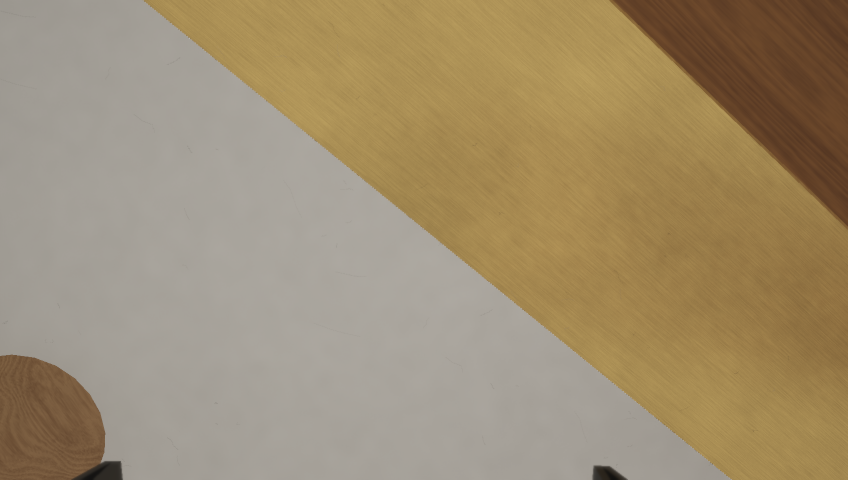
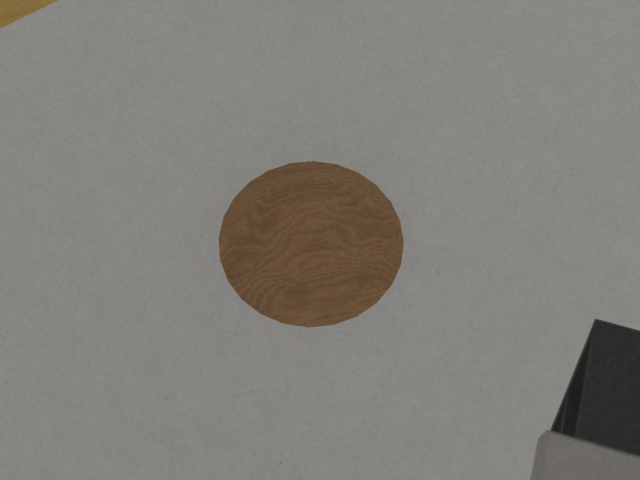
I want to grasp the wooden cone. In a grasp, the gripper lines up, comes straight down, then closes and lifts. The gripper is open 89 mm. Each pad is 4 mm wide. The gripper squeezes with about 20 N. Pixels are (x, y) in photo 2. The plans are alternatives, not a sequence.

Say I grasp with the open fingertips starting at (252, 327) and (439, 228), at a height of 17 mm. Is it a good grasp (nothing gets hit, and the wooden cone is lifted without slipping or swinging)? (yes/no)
no

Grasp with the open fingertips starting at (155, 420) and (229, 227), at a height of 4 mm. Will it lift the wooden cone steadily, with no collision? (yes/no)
no
